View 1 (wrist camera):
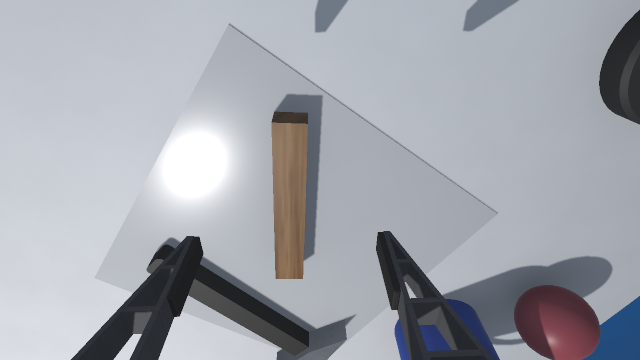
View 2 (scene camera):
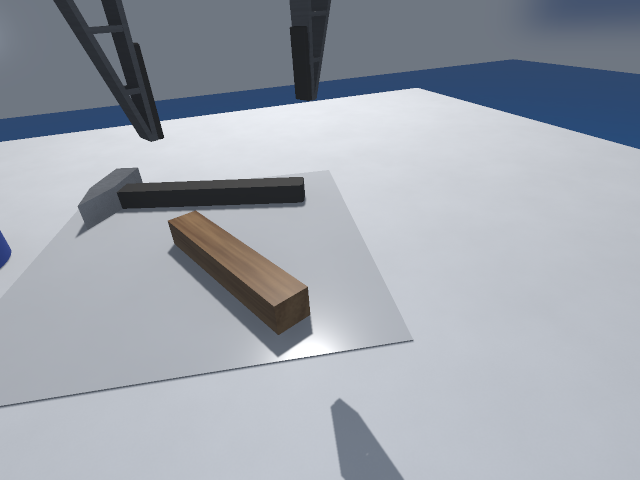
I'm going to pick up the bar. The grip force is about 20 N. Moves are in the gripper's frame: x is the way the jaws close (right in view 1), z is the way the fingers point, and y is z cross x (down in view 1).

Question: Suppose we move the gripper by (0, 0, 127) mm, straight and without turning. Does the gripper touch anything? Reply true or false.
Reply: true
